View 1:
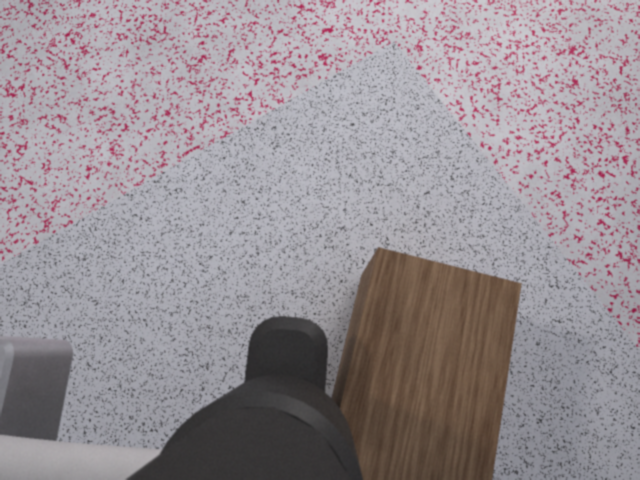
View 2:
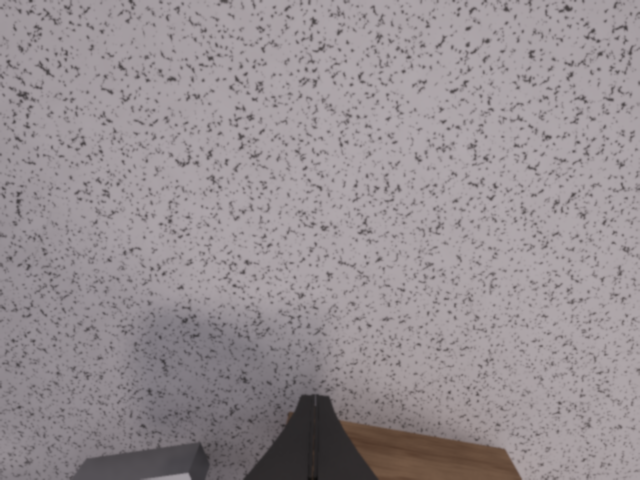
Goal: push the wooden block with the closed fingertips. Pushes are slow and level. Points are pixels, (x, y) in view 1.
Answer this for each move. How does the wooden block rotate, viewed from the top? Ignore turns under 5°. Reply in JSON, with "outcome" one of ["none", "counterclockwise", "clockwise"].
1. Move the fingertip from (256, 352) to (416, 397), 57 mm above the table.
{"outcome": "counterclockwise"}
